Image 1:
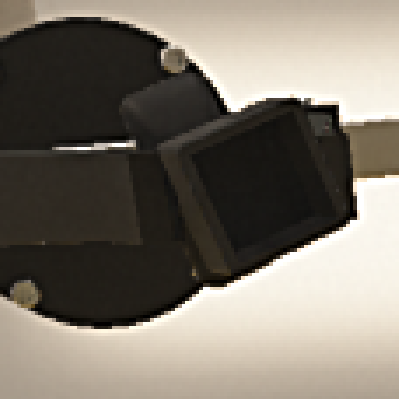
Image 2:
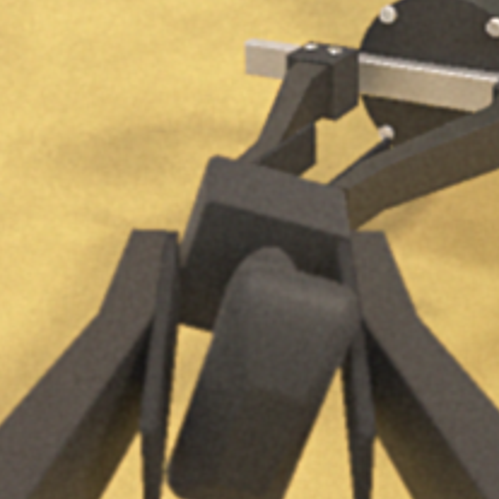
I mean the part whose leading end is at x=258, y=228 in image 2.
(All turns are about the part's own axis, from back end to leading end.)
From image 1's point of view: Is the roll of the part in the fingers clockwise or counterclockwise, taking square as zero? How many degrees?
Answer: Counterclockwise, 17.0°
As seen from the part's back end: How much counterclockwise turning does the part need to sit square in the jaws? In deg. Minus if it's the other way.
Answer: 17.0
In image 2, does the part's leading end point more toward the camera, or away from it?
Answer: Away
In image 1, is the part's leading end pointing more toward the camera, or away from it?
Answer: Toward
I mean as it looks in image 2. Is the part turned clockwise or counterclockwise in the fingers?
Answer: Clockwise
